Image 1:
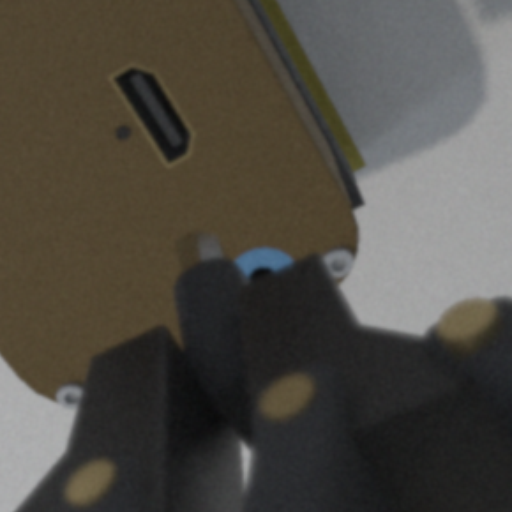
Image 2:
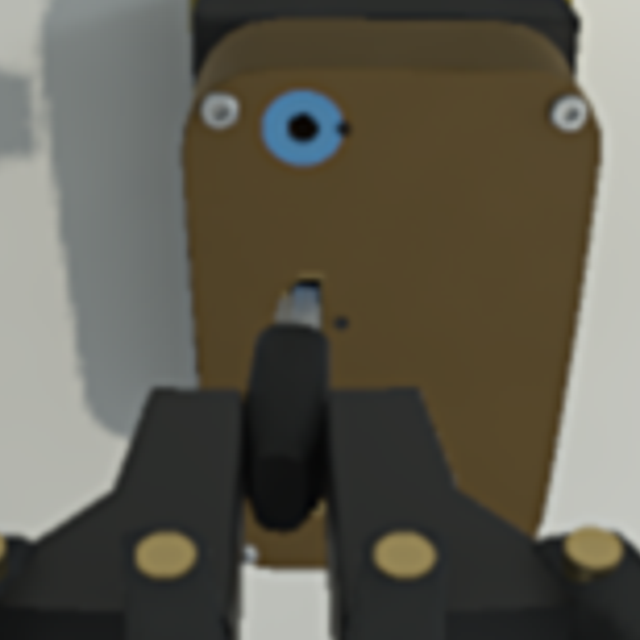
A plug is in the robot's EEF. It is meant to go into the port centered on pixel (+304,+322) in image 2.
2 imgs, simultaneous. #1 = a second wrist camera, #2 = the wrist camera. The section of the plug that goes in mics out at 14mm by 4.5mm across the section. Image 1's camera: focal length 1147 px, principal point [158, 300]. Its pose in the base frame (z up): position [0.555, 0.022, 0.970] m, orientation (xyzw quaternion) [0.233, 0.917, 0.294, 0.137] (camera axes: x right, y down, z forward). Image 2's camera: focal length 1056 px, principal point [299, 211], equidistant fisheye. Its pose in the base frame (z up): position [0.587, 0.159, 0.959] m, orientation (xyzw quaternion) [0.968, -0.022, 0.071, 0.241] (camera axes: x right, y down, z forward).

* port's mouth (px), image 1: [156, 113]
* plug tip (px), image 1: [219, 274]
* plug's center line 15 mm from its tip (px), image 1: [236, 345]
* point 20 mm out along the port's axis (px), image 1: [162, 181]
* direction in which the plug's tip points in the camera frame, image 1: [-0.08, -0.53, 0.84]
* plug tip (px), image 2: [298, 338]
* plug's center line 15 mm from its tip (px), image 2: [288, 416]
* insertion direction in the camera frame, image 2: [0.02, -0.47, 0.88]
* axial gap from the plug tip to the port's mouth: 22.6 mm
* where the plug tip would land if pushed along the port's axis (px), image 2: [302, 242]
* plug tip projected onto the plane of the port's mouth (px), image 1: [206, 188]

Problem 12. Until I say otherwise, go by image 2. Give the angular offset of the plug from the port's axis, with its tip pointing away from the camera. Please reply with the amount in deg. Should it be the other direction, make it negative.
1

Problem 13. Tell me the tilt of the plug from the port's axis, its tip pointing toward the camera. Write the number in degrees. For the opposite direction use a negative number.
-1

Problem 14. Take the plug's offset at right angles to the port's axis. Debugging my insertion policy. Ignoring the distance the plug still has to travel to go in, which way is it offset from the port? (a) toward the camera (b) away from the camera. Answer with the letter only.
a

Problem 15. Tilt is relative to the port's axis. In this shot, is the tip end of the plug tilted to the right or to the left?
It's tilted to the right.

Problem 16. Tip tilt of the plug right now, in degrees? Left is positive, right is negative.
-2°

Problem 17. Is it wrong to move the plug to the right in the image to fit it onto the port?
No

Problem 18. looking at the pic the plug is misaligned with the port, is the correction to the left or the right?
to the right

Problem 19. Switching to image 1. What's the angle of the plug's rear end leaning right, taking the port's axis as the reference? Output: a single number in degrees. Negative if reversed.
3

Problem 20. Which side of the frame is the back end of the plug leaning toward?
Right
